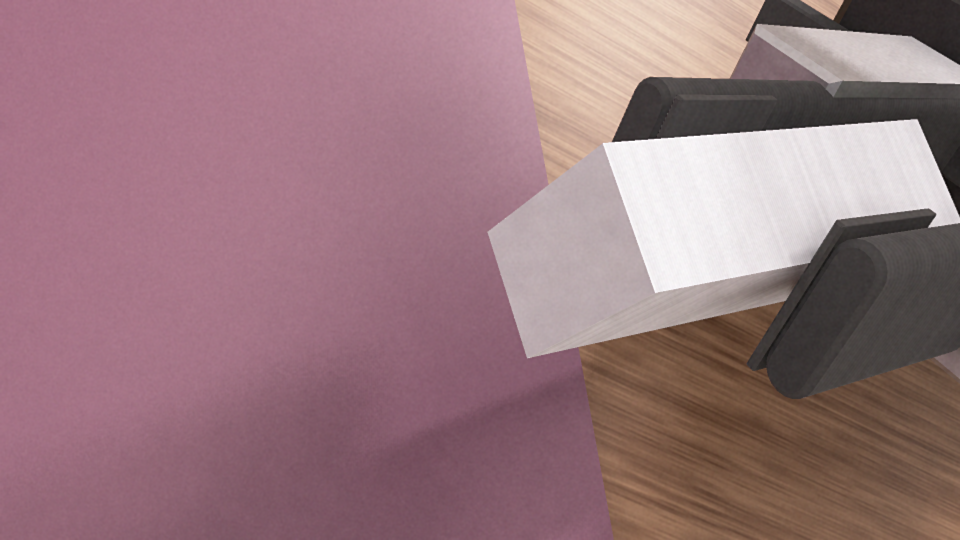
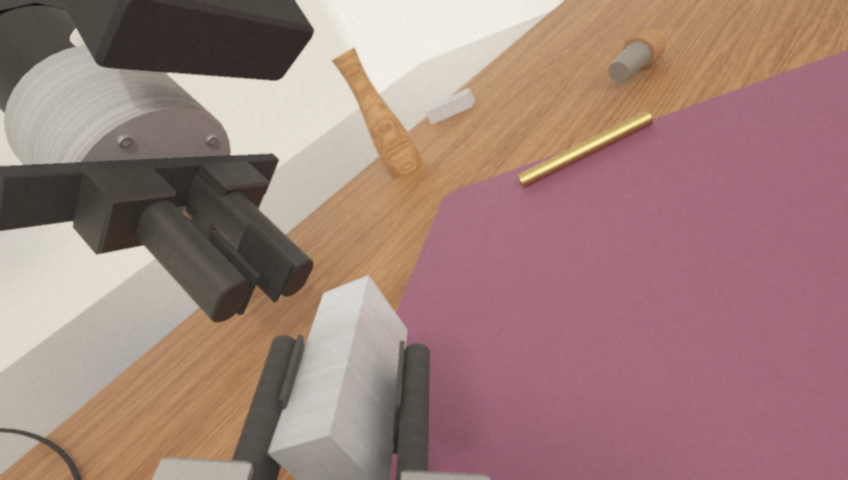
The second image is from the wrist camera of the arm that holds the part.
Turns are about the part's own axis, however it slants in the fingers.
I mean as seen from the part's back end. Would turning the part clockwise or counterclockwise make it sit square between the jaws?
Clockwise

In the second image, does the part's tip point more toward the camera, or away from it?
Away

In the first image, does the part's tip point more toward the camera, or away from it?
Toward
